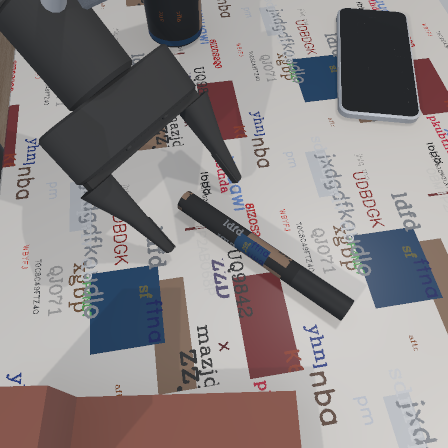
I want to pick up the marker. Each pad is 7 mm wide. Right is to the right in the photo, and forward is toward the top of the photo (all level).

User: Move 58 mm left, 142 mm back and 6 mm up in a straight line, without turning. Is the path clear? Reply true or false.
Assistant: false
